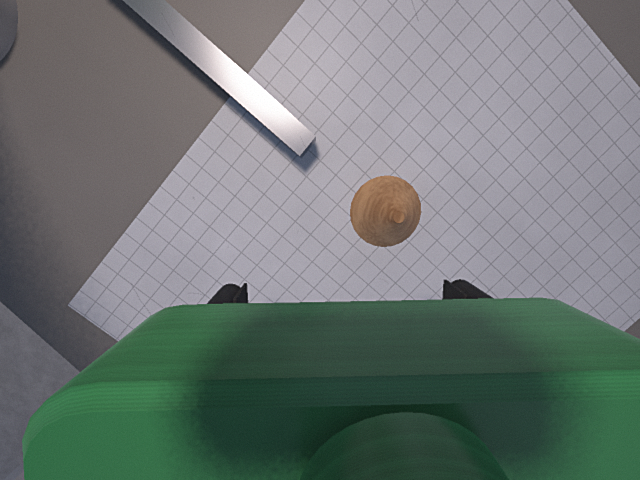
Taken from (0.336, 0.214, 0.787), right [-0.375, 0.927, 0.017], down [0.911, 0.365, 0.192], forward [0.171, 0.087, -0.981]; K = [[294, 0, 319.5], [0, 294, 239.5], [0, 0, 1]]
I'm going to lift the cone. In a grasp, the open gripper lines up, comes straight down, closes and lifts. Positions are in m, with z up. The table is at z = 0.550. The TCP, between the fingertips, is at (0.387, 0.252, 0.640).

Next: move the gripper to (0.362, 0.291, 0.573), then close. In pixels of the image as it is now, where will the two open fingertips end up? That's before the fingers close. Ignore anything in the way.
(329, 255) and (466, 252)

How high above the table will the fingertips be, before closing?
0.023 m

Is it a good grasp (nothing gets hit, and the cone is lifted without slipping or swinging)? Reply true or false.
false

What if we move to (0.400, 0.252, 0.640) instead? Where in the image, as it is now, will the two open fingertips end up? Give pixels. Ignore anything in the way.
(240, 322) and (430, 319)

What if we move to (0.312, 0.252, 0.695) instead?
(290, 155) and (626, 151)

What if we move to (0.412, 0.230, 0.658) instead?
(178, 346) and (394, 341)

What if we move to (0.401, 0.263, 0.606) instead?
(269, 305) and (425, 302)
